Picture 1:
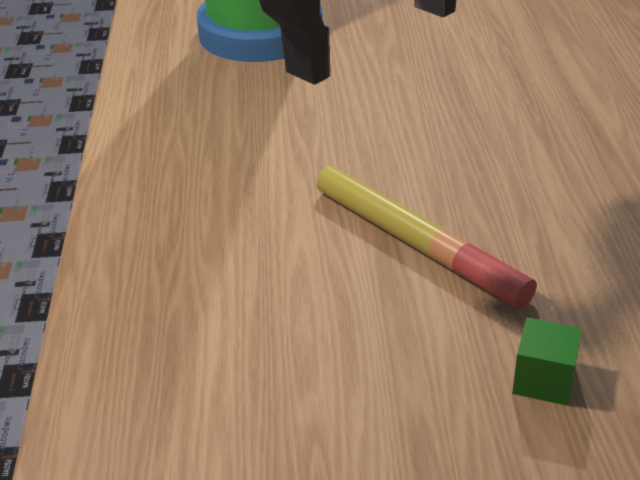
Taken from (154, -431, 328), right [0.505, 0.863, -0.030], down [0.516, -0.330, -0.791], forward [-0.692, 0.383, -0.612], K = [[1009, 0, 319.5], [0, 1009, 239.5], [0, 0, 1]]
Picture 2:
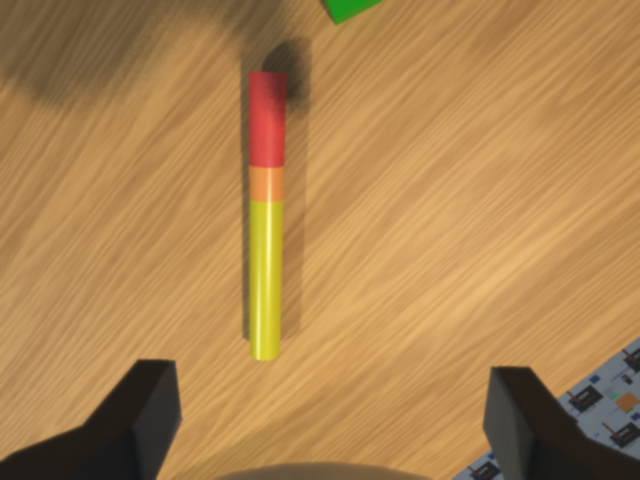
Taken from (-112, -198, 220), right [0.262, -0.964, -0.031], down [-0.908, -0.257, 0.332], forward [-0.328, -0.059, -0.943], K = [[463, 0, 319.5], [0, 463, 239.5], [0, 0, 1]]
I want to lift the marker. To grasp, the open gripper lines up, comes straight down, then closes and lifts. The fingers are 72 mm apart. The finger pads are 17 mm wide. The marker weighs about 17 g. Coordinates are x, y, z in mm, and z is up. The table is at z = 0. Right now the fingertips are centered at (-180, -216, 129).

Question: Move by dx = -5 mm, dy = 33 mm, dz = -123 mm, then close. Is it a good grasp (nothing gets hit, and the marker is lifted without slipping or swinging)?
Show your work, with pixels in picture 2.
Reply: Open fingertips: (192, 221) and (339, 222)
Their height above the table: 6 mm
Way in: clear.
The fingers overlap it by 10 mm from their tips.
Width at the pads: 16 mm
Once gripped, the pads press on it head-on.
Weight: about 17 g
Center of mass: (266, 225), 1 mm horizontally from the middle of where it's gripped
The pads can hold that.
Answer: Yes
